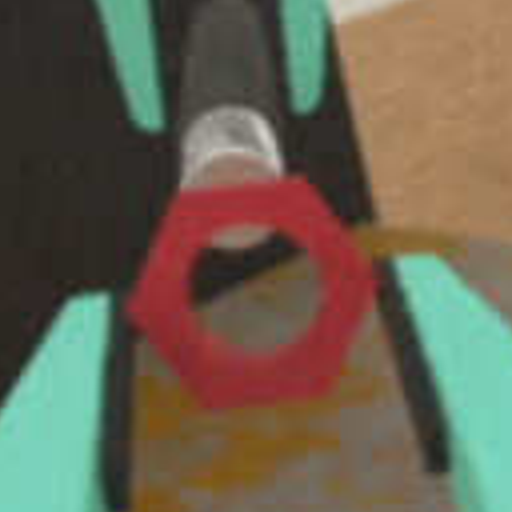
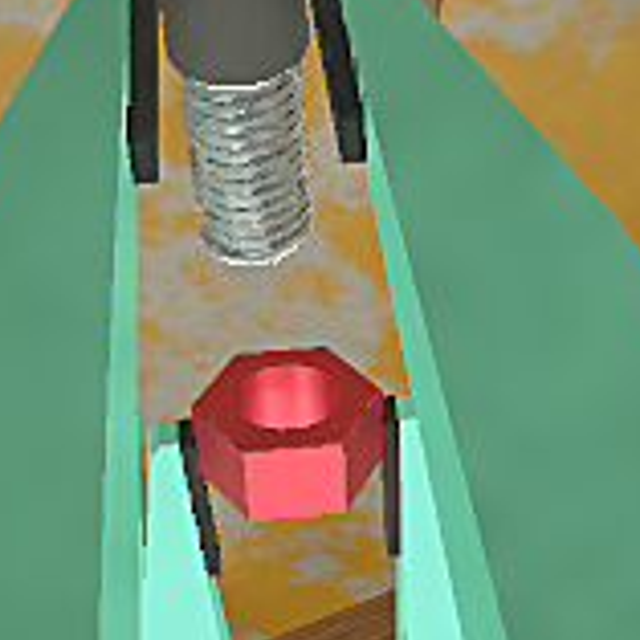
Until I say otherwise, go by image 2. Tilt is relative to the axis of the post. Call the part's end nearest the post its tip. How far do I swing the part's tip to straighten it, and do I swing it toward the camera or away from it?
13°, toward the camera

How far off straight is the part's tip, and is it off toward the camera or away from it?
13°, away from the camera

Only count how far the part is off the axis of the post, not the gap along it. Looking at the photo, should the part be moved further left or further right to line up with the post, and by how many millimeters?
Further left, 1.5 mm

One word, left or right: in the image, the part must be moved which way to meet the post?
left

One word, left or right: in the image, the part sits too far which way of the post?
right

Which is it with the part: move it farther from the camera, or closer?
Move it closer to the camera, 1.1 mm.
